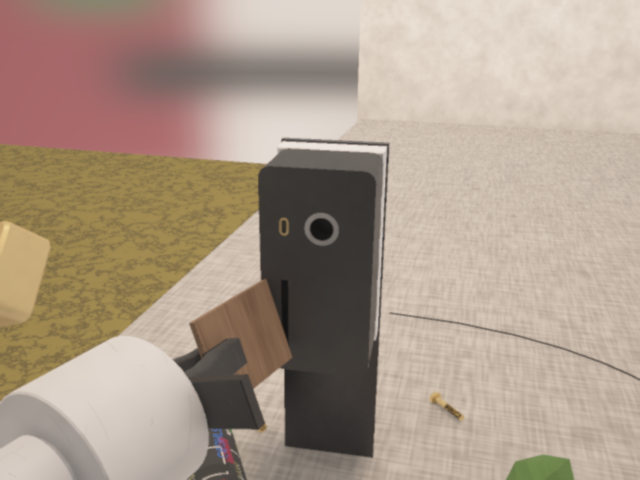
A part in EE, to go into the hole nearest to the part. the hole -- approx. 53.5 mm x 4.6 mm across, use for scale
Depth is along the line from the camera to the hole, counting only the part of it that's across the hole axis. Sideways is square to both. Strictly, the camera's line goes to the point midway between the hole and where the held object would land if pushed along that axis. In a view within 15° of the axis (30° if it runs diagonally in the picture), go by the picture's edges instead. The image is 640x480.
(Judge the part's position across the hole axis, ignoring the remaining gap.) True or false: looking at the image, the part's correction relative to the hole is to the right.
True
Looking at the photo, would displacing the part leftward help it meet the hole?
No
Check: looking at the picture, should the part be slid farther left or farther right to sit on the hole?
Farther right
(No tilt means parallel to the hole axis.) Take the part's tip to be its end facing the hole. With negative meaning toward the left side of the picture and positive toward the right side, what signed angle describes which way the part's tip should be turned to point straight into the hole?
-19°
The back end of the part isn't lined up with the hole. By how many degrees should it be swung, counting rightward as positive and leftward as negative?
+19°
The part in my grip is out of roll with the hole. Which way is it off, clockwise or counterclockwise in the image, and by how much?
Counterclockwise, by 21°.
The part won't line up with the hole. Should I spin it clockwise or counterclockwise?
Spin it 21° clockwise.
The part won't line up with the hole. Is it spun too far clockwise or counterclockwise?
It's spun 21° too far counterclockwise.
